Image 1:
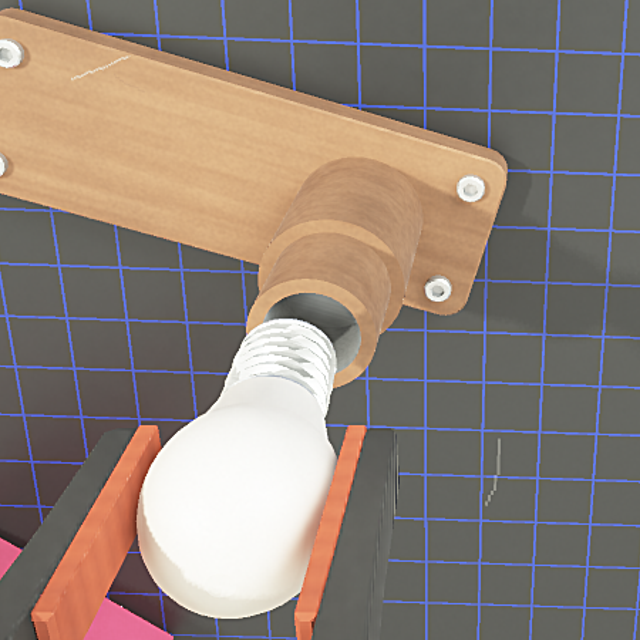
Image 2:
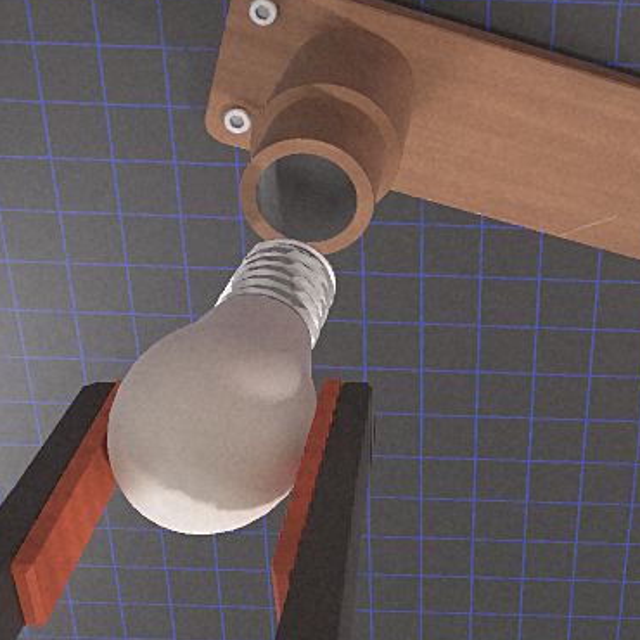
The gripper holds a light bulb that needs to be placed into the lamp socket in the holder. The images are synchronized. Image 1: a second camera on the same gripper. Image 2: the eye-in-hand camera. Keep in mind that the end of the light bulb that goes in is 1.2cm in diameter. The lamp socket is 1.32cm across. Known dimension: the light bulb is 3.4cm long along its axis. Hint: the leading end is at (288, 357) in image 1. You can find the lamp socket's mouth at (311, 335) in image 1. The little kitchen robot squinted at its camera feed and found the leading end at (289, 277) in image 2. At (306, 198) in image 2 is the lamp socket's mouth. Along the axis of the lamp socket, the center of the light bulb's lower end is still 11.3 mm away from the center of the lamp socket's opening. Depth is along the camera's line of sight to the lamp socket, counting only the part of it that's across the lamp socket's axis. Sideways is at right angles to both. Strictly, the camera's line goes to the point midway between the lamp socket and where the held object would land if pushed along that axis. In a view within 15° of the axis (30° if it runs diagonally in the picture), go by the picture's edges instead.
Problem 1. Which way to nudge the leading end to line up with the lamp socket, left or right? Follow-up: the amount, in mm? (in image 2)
1.6 mm left
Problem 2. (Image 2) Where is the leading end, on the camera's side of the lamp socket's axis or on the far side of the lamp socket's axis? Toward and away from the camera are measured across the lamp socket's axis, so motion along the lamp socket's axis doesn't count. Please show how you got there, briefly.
Image 2: leading end at (289, 277), lamp socket at (306, 198)
Image 1: leading end at (288, 357), lamp socket at (311, 335)
Let g be the gap along the axis, d the offset away from image 2's camera, and s the offset to the right in image 2
s ≈ 1.6 mm
In image 2 it looks 9.4 mm out along the axis: 0.53 g + 0.85 d - 0.01 s = 9.4
In image 1 it looks 3.3 mm out along the axis: 0.58 g - 0.81 d = 3.3
Solving: g = 11.3 mm, d = 4.0 mm
So: Far side
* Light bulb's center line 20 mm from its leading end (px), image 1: (253, 473)
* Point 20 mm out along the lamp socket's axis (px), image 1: (272, 434)
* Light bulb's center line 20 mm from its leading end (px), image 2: (232, 390)
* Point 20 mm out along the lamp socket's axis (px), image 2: (269, 289)
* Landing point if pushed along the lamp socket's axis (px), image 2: (308, 227)
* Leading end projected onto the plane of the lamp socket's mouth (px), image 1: (309, 307)
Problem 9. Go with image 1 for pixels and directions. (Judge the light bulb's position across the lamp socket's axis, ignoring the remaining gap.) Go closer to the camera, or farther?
Farther.
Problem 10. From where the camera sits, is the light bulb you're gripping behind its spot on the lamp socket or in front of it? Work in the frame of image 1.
In front
